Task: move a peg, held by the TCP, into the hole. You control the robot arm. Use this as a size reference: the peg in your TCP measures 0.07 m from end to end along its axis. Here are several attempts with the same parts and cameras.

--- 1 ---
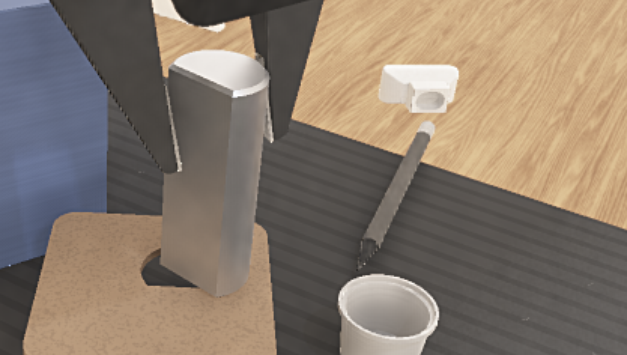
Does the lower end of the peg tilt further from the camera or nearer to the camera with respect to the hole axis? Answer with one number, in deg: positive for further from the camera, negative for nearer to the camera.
0
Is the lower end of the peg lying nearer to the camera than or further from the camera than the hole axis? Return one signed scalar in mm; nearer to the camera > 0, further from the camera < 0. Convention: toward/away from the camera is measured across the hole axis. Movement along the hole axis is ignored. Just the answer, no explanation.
0.2
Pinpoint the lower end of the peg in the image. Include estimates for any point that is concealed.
(204, 272)
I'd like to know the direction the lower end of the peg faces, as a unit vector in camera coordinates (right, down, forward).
[-0.08, 0.84, 0.53]

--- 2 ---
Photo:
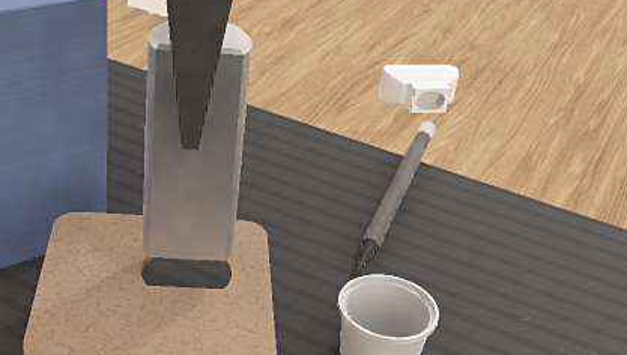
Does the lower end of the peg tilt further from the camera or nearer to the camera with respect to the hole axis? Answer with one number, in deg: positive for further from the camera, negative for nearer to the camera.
0
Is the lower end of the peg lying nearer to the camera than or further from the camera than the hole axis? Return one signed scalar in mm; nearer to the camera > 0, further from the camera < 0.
0.0
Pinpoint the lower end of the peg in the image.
(187, 246)
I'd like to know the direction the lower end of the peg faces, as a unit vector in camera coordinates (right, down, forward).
[-0.08, 0.84, 0.53]

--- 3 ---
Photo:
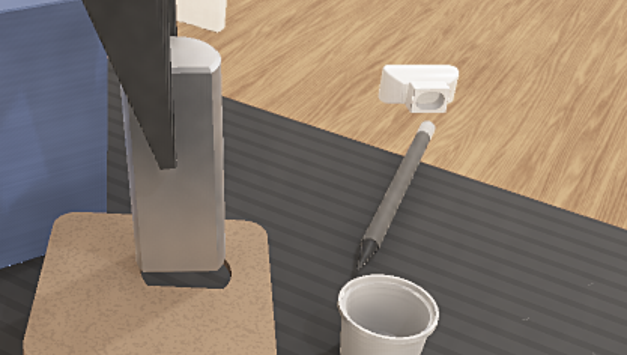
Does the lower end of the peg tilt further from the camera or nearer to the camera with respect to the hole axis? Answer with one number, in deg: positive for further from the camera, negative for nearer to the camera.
1
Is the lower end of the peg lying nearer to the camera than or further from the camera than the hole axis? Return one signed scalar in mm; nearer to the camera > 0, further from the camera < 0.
-3.0
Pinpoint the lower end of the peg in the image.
(181, 258)
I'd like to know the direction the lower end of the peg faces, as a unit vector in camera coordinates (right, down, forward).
[0.01, 0.83, 0.55]

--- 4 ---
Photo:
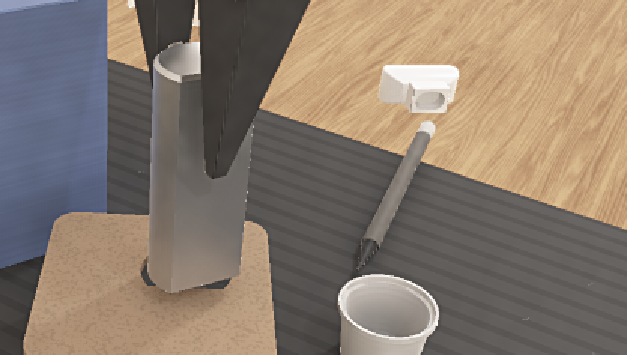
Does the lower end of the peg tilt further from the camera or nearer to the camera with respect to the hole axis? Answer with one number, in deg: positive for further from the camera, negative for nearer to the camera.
-2
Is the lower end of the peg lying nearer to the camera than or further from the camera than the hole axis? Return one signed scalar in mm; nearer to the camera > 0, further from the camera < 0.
6.7
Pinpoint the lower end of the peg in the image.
(193, 272)
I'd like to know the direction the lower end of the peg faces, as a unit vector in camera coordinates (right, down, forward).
[-0.07, 0.86, 0.51]

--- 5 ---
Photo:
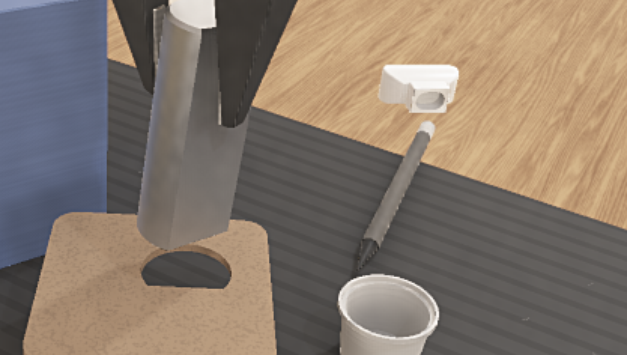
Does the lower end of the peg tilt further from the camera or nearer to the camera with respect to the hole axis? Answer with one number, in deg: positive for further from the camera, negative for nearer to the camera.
-2
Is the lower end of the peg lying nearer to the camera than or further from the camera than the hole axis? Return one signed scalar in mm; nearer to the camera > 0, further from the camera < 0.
-1.1
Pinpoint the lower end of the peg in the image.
(182, 230)
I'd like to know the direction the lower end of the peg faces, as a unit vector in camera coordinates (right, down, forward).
[-0.17, 0.85, 0.49]

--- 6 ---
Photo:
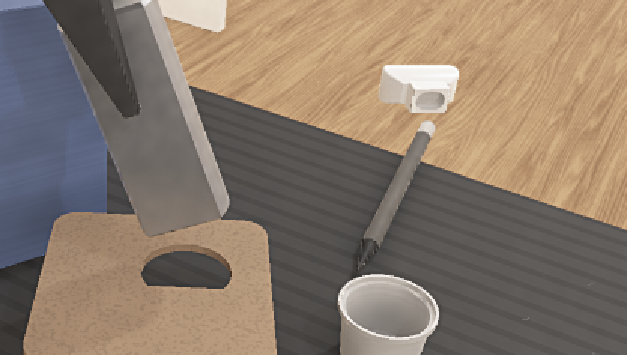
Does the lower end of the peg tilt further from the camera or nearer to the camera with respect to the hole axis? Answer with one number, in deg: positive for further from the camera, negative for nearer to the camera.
-3
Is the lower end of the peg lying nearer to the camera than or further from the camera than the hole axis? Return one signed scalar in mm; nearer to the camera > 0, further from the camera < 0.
-2.6
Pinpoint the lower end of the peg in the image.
(186, 216)
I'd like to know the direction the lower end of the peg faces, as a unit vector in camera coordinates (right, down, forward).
[0.29, 0.83, 0.47]

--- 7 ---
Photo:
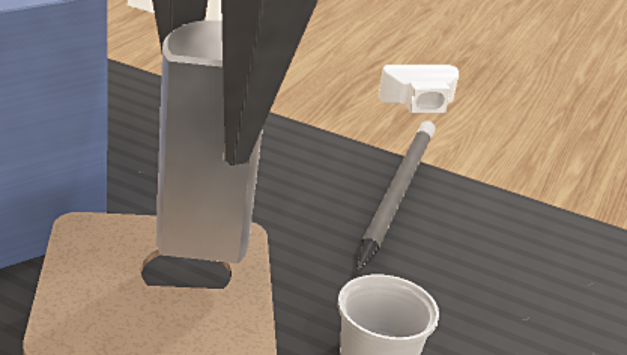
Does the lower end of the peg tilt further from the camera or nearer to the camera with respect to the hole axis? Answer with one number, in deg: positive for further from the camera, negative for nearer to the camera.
7
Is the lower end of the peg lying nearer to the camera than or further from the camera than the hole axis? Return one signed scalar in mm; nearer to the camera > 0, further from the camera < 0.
2.9
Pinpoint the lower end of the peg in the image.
(202, 243)
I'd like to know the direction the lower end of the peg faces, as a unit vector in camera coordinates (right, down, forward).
[-0.08, 0.77, 0.64]

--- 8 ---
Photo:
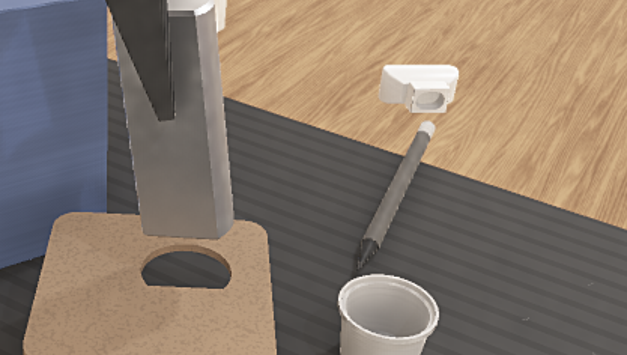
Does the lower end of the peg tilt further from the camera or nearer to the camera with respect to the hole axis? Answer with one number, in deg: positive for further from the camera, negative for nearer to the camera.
-5
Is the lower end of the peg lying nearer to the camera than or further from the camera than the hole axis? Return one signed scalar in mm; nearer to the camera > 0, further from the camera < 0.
0.0
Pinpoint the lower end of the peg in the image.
(188, 226)
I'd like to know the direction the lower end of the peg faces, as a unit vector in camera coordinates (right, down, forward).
[0.08, 0.88, 0.46]
